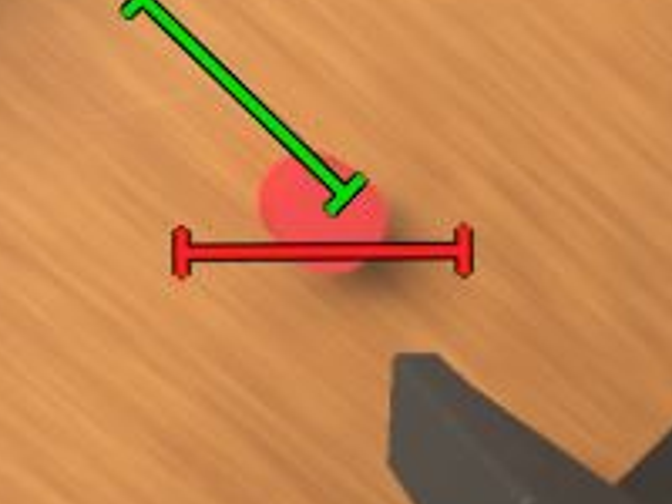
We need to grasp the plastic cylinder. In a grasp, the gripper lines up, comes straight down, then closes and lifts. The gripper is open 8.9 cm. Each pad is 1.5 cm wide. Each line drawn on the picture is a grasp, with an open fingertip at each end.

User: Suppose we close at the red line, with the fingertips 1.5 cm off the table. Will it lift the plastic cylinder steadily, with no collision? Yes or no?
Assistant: Yes
